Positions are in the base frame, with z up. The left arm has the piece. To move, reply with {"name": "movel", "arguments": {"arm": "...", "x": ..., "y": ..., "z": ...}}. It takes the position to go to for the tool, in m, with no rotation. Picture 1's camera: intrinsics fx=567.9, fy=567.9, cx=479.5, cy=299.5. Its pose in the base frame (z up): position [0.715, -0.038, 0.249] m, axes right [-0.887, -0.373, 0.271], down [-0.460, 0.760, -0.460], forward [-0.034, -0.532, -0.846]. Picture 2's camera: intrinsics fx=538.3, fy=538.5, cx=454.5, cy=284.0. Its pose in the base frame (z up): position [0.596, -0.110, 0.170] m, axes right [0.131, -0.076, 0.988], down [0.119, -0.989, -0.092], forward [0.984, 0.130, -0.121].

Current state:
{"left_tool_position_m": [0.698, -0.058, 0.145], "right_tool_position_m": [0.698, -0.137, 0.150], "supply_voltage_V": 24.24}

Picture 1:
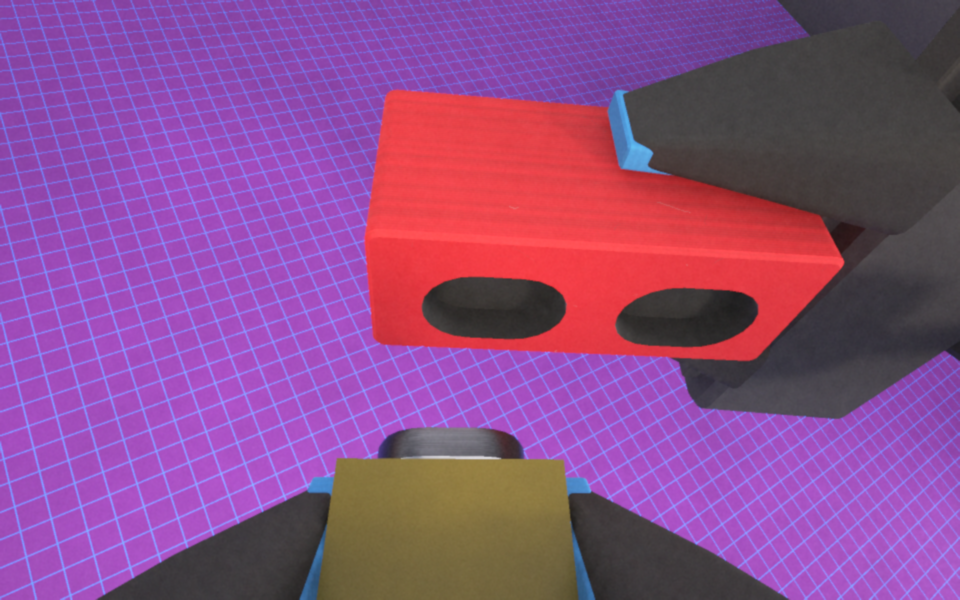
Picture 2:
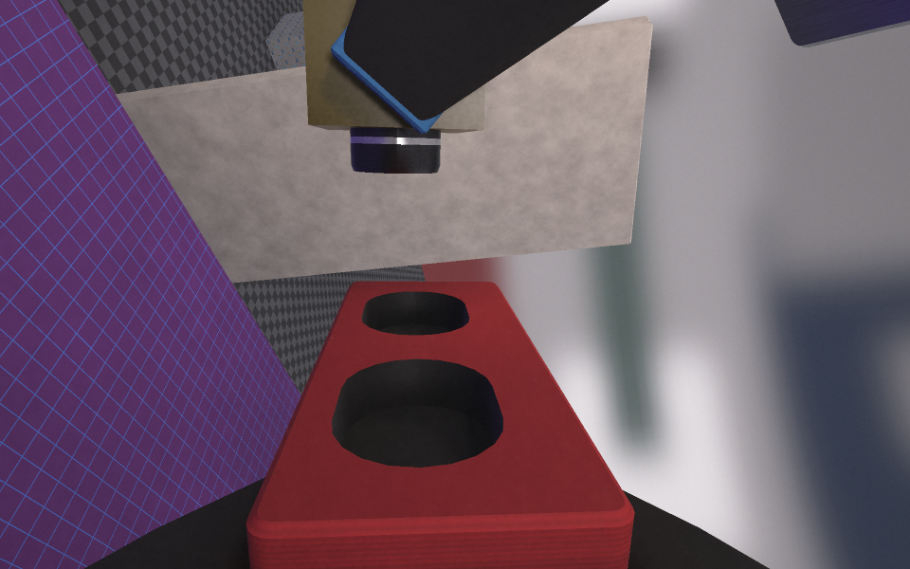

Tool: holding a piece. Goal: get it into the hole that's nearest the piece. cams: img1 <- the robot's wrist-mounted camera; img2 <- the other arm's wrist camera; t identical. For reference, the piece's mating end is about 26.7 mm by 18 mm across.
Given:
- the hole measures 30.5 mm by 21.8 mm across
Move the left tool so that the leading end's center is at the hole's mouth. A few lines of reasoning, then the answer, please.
Now at [0.698, -0.058, 0.145]
Move by [0.004, -0.030, 0.002]
x: 0.698 + 0.004 = 0.702
y: -0.058 - 0.030 = -0.088
z: 0.145 + 0.002 = 0.147
=> {"name": "movel", "arguments": {"arm": "left", "x": 0.702, "y": -0.088, "z": 0.147}}
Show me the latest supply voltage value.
24.24 V
